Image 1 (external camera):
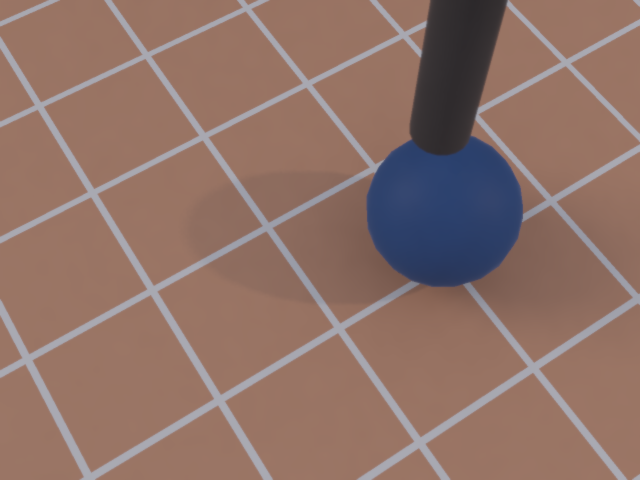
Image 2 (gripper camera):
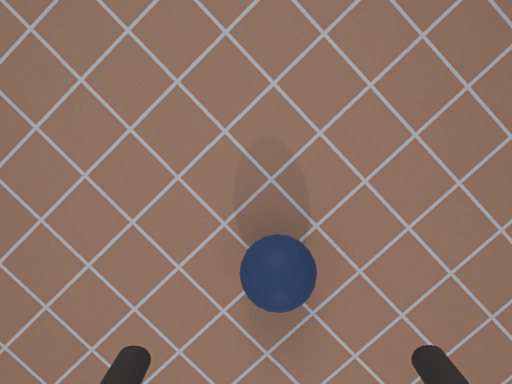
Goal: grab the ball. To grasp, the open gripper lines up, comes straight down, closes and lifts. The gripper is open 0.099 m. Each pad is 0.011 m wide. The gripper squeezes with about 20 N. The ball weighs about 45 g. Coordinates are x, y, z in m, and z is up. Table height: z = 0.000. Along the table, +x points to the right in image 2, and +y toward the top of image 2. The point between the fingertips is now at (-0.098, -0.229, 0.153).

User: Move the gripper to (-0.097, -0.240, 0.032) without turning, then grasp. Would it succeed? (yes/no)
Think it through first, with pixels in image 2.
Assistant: Open fingertips: (199, 276) and (347, 276)
Their height above the table: 0.032 m
Way in: clear.
The fingers overlap it by 0.021 m from their tips.
Width at the pads: 0.050 m
Once gripped, the pads press on it about 15° from head-on.
Weight: about 45 g
Center of mass: (278, 272), 0.001 m horizontally from the middle of where it's gripped
The pads can hold that.
Answer: yes

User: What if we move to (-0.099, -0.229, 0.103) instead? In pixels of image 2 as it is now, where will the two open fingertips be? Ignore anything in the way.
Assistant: (173, 304) and (372, 304)

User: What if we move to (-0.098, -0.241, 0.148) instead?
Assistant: (155, 380) and (404, 380)

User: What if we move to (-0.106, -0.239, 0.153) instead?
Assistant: (130, 382) and (386, 382)

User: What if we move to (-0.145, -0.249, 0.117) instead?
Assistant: (73, 356) and (281, 356)

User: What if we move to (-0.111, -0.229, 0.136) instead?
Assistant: (131, 336) and (365, 336)

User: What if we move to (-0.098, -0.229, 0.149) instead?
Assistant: (154, 352) and (406, 352)
